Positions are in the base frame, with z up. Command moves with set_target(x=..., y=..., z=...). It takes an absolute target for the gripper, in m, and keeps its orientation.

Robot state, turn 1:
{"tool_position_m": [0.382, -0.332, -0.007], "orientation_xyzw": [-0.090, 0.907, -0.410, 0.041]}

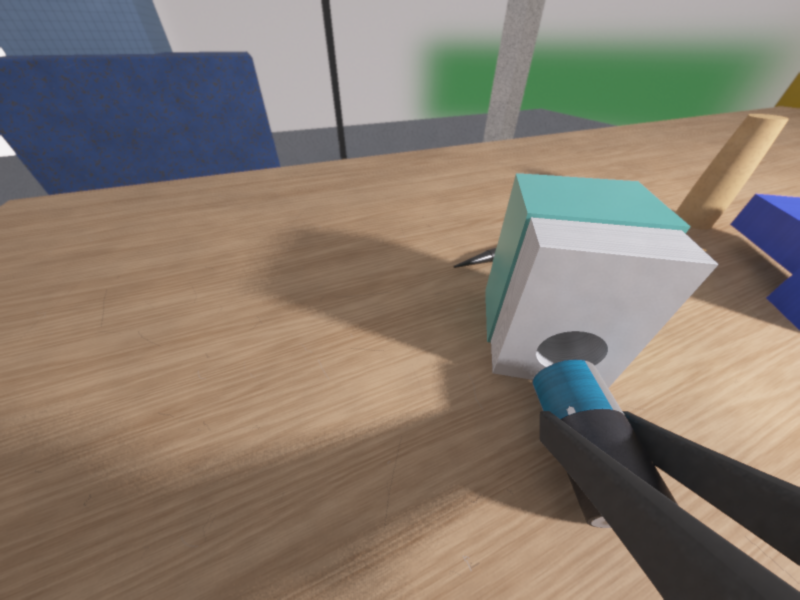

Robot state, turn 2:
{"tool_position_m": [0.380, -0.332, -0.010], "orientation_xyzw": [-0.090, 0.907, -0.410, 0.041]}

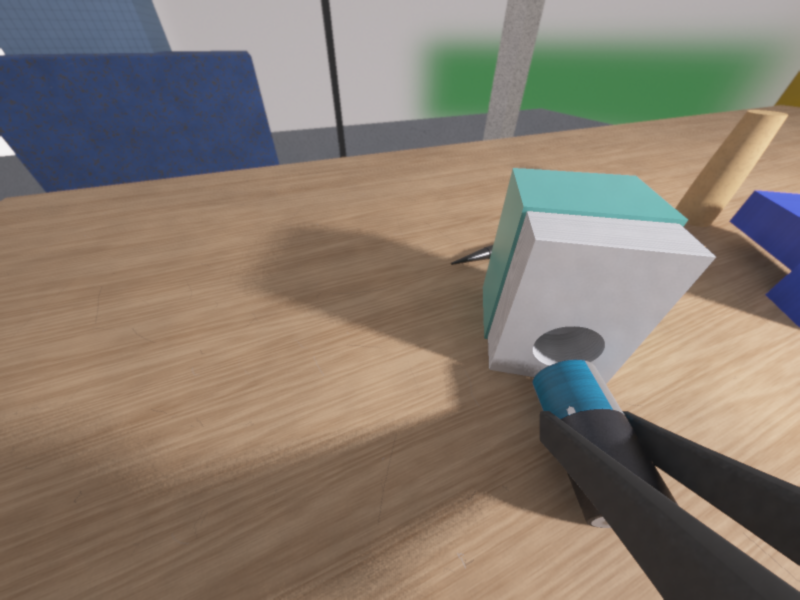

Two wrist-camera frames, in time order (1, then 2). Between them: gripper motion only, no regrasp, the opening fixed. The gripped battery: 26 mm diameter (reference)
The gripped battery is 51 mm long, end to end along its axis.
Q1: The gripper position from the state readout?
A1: [0.380, -0.332, -0.010]
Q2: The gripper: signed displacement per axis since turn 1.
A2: [-0.002, 0.000, -0.003]
